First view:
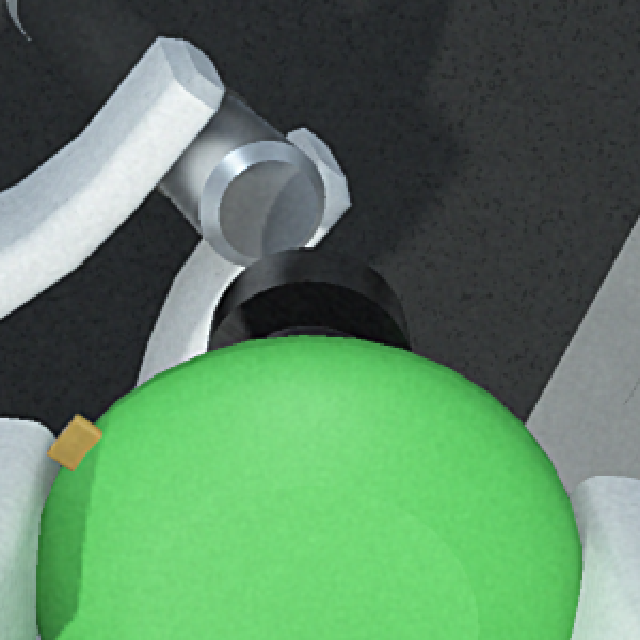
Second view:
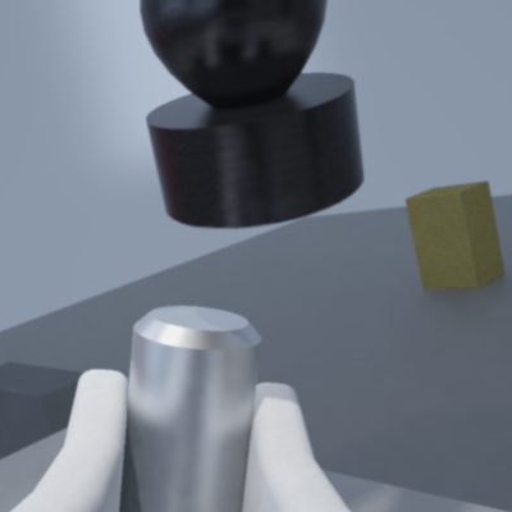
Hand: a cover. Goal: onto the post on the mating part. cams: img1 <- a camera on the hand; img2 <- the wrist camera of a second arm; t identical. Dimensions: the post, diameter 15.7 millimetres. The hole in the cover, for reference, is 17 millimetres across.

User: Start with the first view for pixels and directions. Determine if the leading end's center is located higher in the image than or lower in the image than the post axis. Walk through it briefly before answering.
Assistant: Leading end at (309, 340), post at (268, 210)
Gap along the axis ≈ 16.4 mm
Pushed straight on, it lands at (261, 286)
Its miss has a component of 74.4 px toward the bottom of the picture
Scale that way ≈ 7.9 px/mm
Offset = 74.4 / 7.9 = 9.4 mm
=> Lower
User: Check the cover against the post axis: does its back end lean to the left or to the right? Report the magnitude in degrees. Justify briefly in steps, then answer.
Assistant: Leading end at (309, 340)
50 mm back along its center line: (308, 602)
If it were straight, that would be at (530, 590)
The difference has a component of 210.8 px to the left
At about 12.15 px/mm, that's 210.8 / 12.15 = 17.3 mm
Its back end leans asin(17.3 / 50) = 20° that way, so its leading end points to the right
=> 20° left
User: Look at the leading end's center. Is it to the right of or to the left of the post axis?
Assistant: Left
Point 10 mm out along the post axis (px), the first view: (297, 238)
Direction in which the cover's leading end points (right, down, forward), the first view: [-0.03, -0.40, 0.92]
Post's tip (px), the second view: (199, 317)
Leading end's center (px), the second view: (263, 192)
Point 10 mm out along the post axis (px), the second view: (207, 236)
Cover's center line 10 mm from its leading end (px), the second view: (248, 101)
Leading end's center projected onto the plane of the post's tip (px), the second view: (247, 337)
